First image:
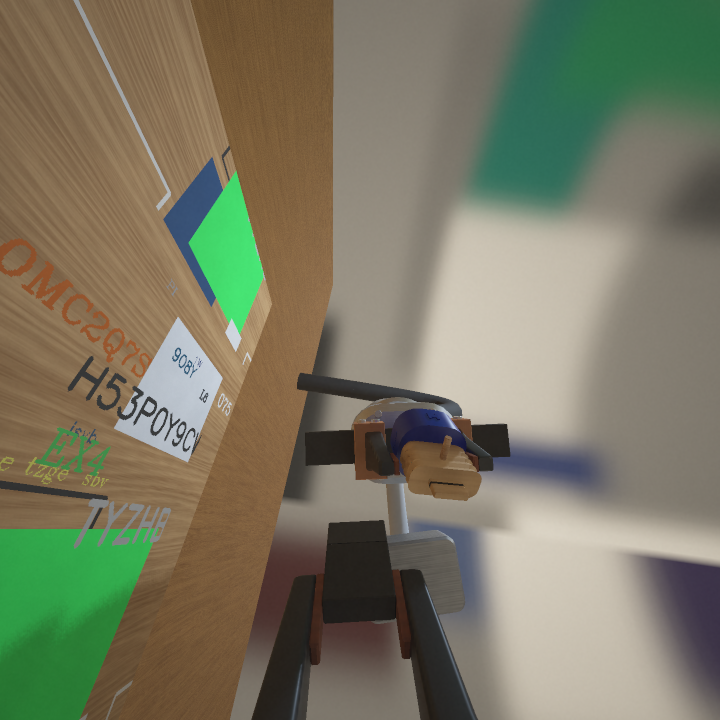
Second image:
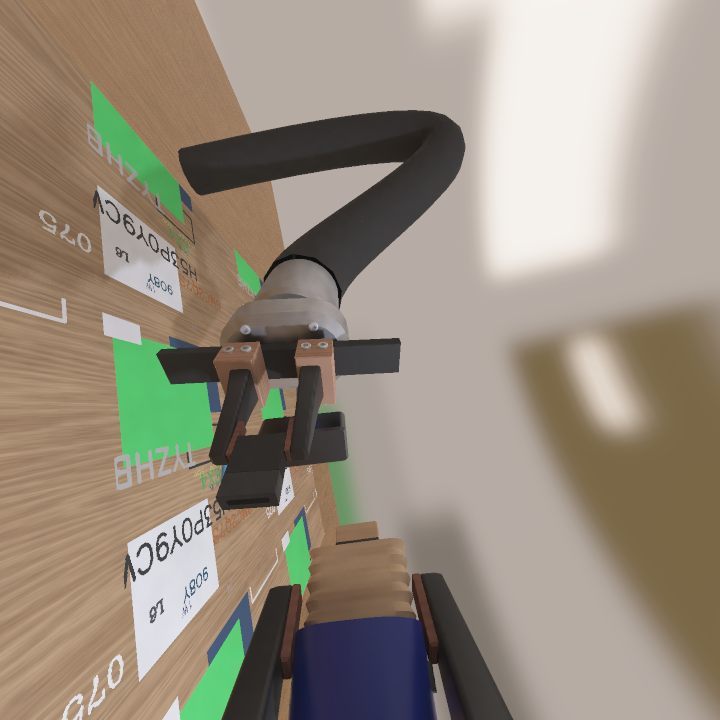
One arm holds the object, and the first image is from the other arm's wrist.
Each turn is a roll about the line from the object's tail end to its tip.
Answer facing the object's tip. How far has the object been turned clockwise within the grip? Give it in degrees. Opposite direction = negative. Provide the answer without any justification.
10.5
